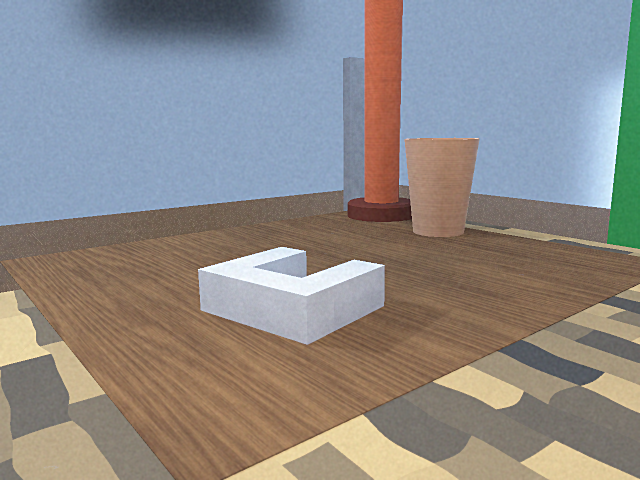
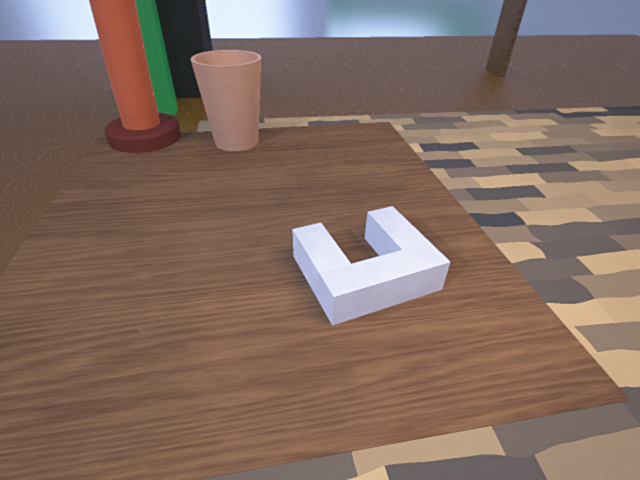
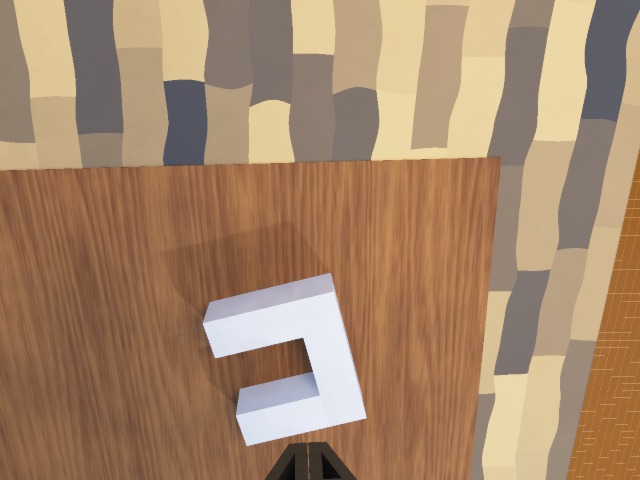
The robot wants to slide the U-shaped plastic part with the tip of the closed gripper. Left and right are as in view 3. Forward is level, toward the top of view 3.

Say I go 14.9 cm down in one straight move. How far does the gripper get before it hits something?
All the way
